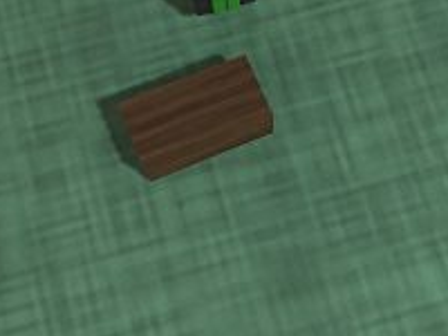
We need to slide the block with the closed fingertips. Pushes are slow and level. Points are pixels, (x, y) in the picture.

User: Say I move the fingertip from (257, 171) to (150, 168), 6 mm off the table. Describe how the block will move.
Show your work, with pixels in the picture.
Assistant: In the picture, it goes mostly left.
The center of mass is at (197, 118).
The push's line passes below the center of mass.
Pushing left, below the center of mass, turns it clockwise.
Answer: It slides, and turns clockwise by about 20° (seen from above).
